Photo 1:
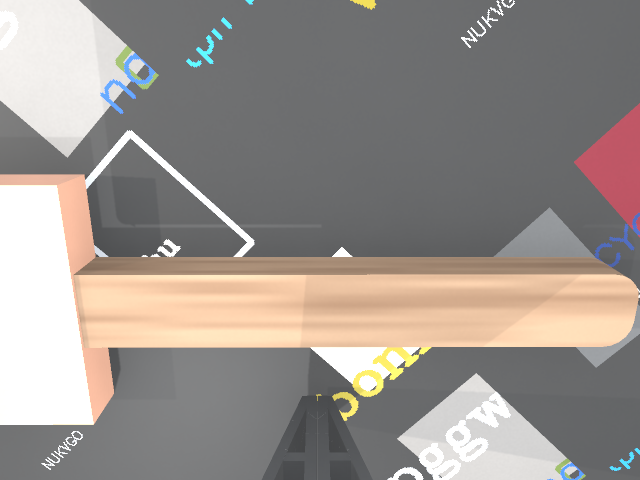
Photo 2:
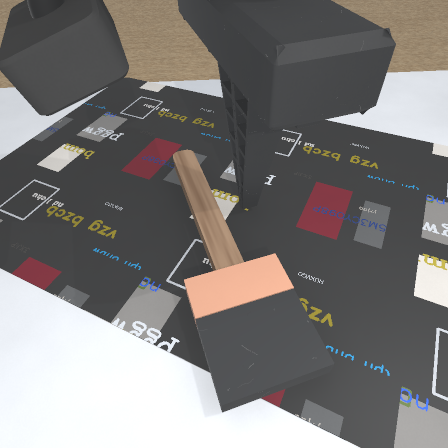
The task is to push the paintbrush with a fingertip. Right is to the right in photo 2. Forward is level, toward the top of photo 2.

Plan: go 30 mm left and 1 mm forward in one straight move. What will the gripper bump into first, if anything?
The paintbrush
